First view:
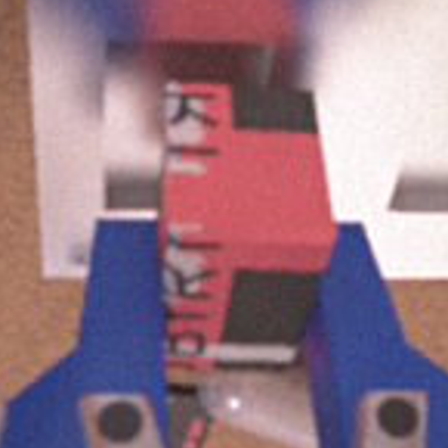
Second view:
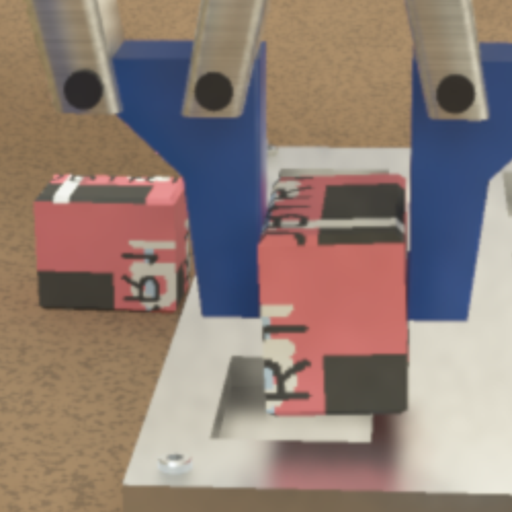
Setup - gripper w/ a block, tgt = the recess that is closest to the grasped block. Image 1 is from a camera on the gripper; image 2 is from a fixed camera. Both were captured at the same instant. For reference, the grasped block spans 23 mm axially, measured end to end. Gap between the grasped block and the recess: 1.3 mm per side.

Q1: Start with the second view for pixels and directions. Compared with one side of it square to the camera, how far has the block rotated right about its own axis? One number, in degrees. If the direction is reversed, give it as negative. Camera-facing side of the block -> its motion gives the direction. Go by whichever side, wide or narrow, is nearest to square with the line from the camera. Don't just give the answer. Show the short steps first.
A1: Across its leading end, its midline runs from [282, 378] to [401, 376]
Square to the camera, that would run from [282, 379] to [401, 374]
So it's rolled about 3° left
So: -3
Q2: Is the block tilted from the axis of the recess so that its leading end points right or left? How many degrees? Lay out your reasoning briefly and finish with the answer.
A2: Leading end at [341, 377]
20 mm back along its center line: [335, 224]
If it were straight, that would be at [343, 223]
The difference has a component of 7.2 px left
At about 8.17 px/mm, that's 7.2 / 8.17 = 0.9 mm
Its tail end leans asin(0.9 / 20) = 3° that way, so its leading end points right
So: Right, 3 degrees
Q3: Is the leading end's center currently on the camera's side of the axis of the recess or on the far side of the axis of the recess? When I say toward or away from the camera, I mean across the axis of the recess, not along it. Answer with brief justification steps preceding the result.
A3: The second view: leading end at [341, 377], recess at [297, 396]
The first view: leading end at [228, 161], recess at [181, 133]
Let g be the gap along the axis, d the offset away from the second view's camera, and s the offset to the right in the second view
s ≈ 5.7 mm
In the second view it looks 2.4 mm out along the axis: 0.93 g + 0.36 d = 2.4
In the first view it looks 3.9 mm out along the axis: 0.7 g - 0.71 d + 0.06 s = 3.9
Solving: g = 3.3 mm, d = -1.8 mm
So: Camera's side
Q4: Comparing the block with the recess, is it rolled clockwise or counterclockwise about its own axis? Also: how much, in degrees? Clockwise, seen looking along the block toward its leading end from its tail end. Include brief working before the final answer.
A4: Across its leading end, its midline runs from [282, 378] to [401, 376]
Matched to the recess, that would run from [282, 378] to [401, 376]
So it's rolled about 0°
So: 0 degrees
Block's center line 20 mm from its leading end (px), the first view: [236, 292]
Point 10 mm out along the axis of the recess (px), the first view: [187, 192]
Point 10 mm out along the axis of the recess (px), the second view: [297, 322]
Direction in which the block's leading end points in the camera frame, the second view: [0.05, 0.92, 0.39]
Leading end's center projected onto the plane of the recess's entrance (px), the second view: [341, 401]
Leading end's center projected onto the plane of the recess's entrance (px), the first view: [226, 142]
